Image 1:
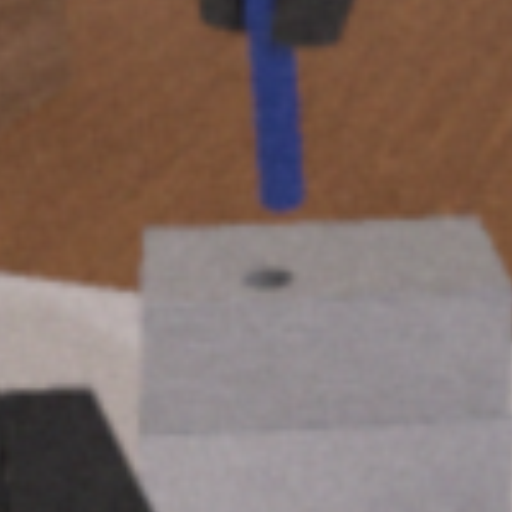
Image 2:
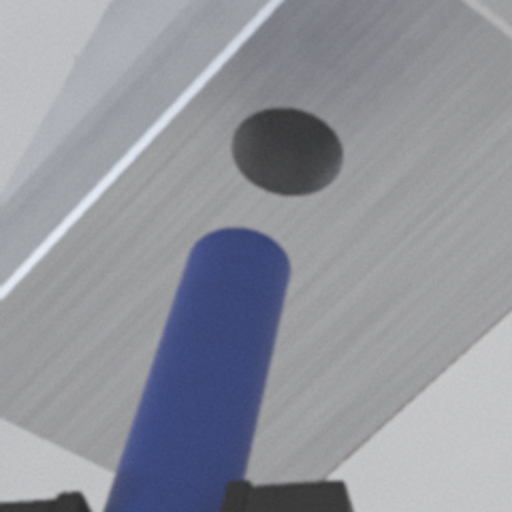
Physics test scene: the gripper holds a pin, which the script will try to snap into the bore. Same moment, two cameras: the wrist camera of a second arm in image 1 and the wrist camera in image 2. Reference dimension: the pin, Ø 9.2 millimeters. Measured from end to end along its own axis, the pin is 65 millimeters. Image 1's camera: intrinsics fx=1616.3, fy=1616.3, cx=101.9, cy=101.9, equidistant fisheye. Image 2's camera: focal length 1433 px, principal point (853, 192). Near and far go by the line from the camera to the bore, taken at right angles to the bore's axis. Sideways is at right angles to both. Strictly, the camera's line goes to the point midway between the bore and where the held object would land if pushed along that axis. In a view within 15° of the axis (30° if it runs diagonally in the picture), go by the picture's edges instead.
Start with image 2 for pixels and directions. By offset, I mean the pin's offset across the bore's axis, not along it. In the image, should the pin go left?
No
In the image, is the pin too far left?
Yes
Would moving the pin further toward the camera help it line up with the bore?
Yes
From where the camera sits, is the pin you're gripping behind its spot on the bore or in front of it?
Behind
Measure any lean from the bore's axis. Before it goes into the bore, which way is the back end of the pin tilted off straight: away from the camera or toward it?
The back end is tilted 3° toward the camera.
